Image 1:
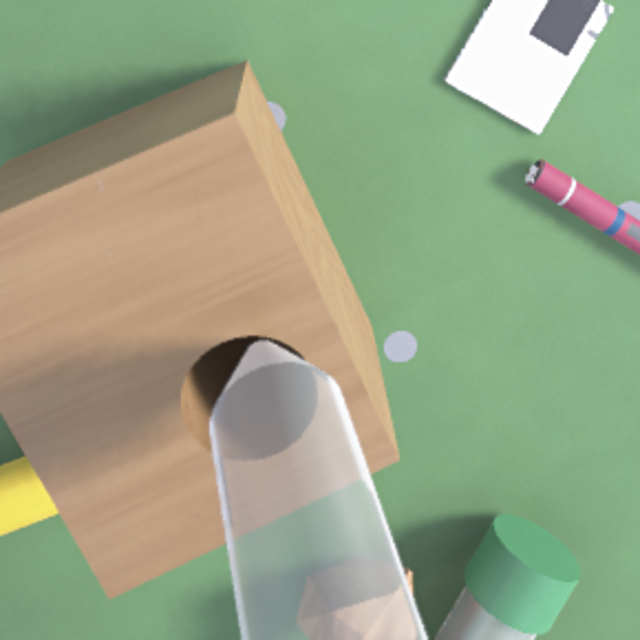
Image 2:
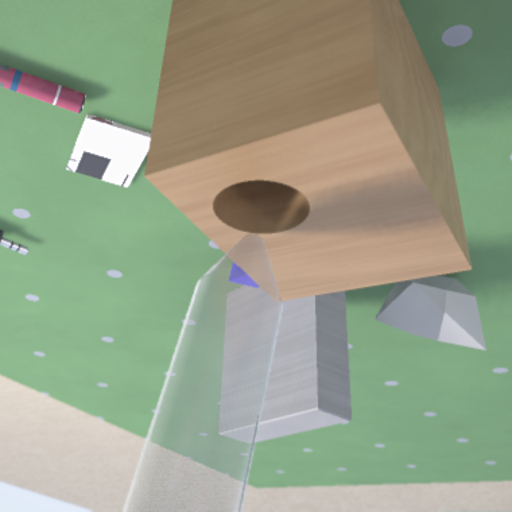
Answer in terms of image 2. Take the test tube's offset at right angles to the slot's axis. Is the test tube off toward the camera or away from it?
away

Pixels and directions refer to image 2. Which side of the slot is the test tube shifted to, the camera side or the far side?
The far side, 9.0 mm.

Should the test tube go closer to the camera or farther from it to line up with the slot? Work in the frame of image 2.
Closer

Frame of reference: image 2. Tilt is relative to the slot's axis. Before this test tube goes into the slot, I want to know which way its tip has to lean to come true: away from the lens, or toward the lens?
Toward the lens

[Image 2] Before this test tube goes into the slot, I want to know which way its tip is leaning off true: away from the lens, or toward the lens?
Away from the lens

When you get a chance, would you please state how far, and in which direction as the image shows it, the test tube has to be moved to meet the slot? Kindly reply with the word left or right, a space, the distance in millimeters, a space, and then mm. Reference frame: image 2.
right 1.3 mm

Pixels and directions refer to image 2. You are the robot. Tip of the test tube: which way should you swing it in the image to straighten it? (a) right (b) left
b
